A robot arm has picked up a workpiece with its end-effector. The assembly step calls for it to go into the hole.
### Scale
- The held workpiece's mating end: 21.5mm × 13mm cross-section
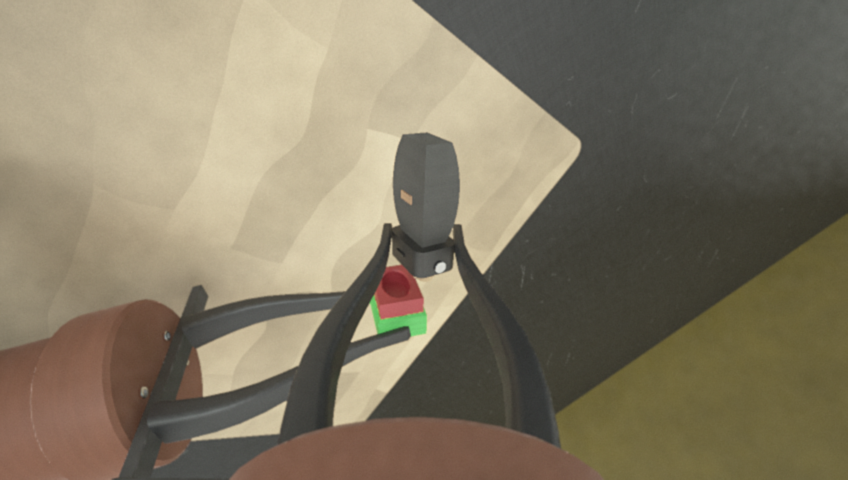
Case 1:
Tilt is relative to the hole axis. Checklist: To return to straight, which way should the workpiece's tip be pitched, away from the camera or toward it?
The tip should be pitched 3° away from the camera.
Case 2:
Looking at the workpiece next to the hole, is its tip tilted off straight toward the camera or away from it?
Its tip is tilted off toward the camera.
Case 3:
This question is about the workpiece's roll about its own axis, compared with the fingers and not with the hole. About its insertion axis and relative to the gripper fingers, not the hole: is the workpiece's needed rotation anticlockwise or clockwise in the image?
clockwise
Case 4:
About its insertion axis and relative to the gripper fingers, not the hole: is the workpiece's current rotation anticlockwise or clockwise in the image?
anticlockwise
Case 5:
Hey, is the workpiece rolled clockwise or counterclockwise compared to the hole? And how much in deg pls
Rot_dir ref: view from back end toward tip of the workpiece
14 deg counterclockwise
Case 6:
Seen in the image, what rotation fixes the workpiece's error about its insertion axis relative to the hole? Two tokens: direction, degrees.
clockwise 14
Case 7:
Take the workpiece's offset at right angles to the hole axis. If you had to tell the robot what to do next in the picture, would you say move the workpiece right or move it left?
I'd say move it left.
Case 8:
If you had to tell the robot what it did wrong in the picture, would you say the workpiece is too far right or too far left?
I'd say it's too far right.
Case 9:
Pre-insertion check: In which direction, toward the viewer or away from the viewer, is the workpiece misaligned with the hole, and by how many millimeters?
Toward the viewer, 5.4 mm
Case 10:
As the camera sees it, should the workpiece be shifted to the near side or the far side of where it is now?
the far side
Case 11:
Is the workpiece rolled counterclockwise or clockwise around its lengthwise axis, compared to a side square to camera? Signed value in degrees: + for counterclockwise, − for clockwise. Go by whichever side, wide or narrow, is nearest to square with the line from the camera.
31
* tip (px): x=421, y=273
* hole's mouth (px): x=395, y=282
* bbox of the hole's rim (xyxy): [381, 269, 409, 296]
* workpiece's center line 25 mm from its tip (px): x=423, y=227
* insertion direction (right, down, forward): [-0.02, 0.85, 0.52]
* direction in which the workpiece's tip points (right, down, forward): [-0.04, 0.88, 0.47]
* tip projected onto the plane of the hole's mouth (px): x=420, y=289
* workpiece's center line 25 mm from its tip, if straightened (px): x=421, y=228
